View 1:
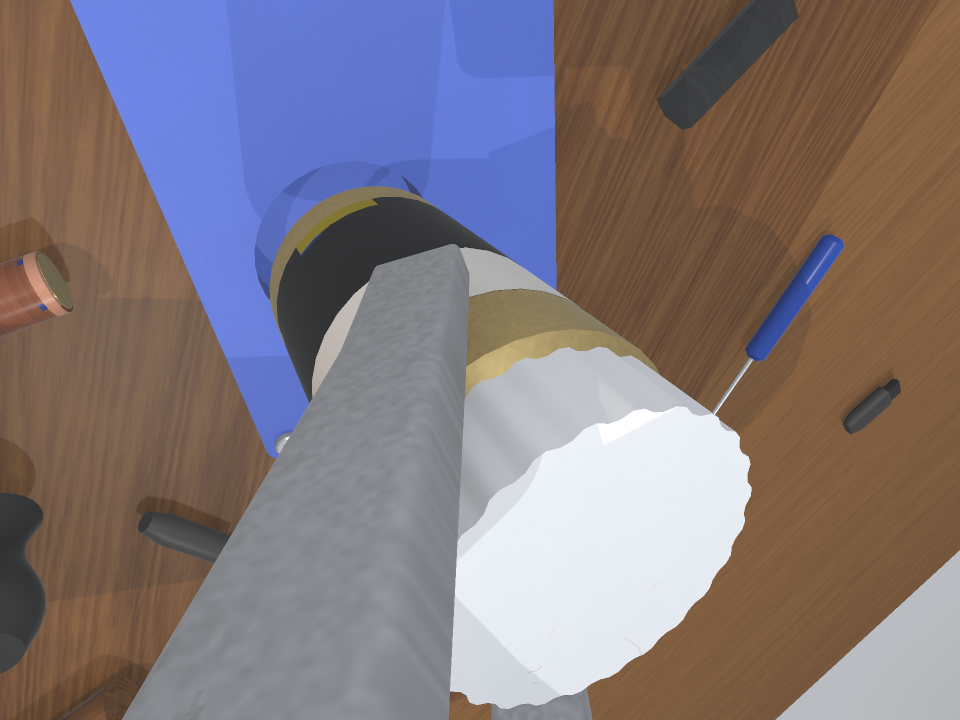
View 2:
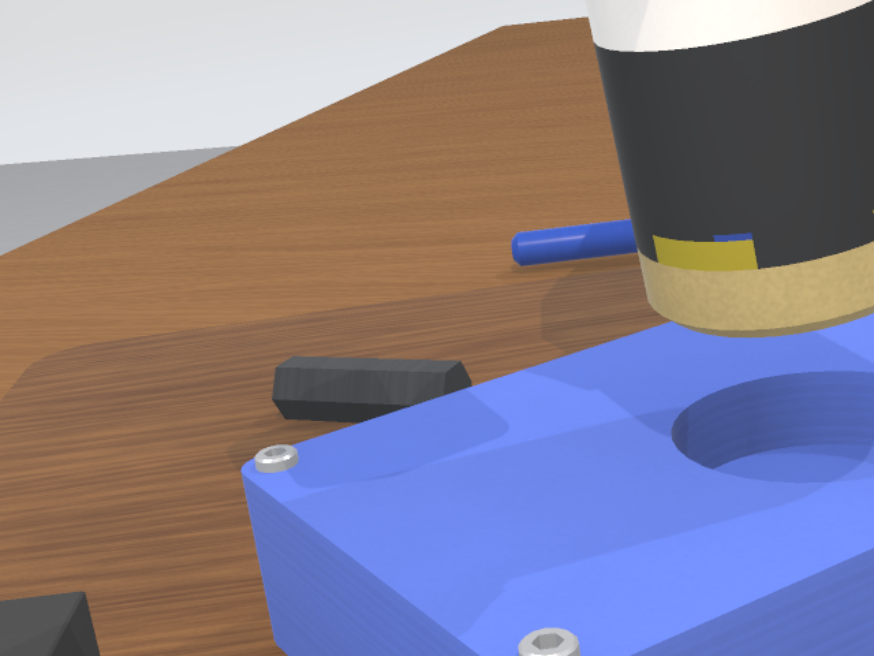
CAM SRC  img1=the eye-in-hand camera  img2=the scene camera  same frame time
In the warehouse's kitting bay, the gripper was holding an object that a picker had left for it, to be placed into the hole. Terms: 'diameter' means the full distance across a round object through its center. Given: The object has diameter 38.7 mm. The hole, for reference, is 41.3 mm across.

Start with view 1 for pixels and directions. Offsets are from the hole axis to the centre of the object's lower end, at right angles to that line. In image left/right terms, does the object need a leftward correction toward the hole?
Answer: No

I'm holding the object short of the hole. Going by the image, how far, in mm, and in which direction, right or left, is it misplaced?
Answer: 2.1 mm, left

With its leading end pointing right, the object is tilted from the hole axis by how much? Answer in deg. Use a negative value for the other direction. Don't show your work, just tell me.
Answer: 1

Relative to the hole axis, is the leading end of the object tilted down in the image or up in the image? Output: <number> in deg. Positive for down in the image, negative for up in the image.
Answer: 7

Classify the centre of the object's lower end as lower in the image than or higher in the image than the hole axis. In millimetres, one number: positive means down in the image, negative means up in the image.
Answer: -4.1

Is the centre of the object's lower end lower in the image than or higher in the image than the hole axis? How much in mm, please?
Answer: 4.1 mm higher
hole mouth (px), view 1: (350,252)
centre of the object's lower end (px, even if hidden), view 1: (370,283)
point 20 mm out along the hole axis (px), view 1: (379,294)
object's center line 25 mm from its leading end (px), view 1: (414,337)
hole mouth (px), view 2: (817,422)
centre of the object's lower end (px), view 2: (791,282)
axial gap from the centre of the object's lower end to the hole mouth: 22.1 mm
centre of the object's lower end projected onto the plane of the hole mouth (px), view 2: (802,434)
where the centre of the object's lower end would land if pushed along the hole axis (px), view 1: (338,238)

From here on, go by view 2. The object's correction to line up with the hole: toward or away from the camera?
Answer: Away

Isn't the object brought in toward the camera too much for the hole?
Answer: Yes
